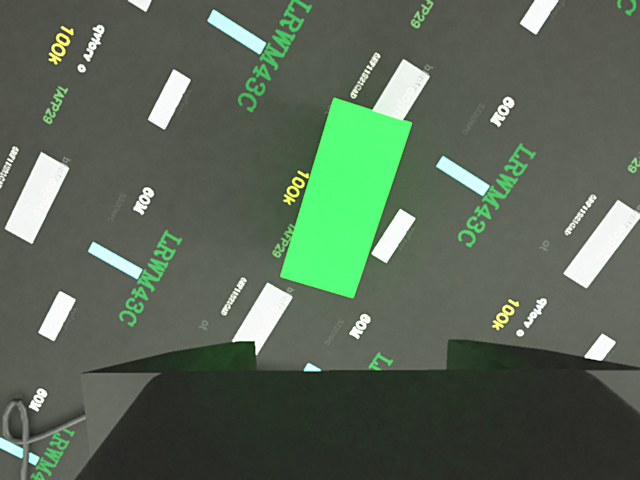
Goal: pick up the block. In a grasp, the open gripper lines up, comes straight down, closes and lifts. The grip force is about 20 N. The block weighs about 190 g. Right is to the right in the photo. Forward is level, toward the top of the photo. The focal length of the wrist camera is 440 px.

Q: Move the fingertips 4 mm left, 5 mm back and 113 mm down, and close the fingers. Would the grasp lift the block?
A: Yes
